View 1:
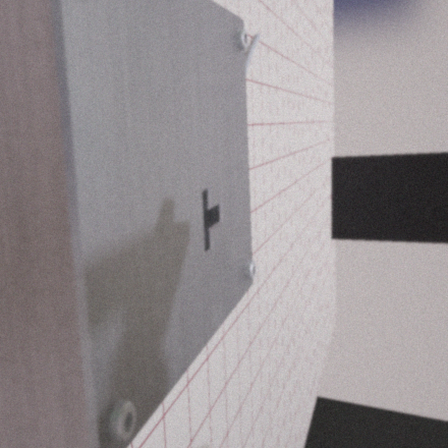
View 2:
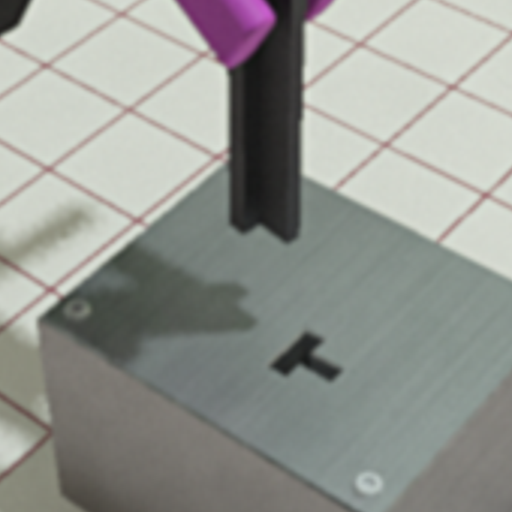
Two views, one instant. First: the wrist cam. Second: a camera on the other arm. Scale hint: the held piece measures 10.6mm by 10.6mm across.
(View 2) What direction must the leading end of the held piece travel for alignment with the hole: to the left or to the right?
Right
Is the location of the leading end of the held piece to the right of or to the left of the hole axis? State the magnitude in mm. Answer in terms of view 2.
Left, 7.4 mm
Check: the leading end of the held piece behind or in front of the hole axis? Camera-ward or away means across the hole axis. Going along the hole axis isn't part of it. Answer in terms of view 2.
Behind
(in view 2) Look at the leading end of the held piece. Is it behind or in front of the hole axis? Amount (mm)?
Behind, 12.3 mm
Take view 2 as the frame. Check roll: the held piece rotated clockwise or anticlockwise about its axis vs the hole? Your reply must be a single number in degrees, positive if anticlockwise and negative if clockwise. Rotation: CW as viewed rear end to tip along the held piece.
-9
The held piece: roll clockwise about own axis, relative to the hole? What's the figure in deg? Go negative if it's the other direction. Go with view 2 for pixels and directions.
+9
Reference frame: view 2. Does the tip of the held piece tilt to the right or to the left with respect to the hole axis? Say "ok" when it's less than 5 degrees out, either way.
ok
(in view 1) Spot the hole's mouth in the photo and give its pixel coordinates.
[213, 217]
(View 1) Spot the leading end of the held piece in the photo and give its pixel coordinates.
[334, 198]
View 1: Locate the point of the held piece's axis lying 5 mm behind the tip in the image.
[377, 198]
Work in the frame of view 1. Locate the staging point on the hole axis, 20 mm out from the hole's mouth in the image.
[336, 219]
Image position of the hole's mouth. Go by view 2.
[311, 361]
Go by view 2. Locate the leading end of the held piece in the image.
[272, 225]
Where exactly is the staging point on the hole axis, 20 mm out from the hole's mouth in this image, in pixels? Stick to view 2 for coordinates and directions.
[314, 280]
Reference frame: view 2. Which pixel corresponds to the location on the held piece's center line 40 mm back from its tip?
[274, 37]
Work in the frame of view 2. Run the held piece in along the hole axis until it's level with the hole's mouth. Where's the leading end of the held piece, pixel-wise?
[271, 309]
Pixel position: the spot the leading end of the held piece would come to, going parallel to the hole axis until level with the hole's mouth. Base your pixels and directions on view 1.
[187, 198]
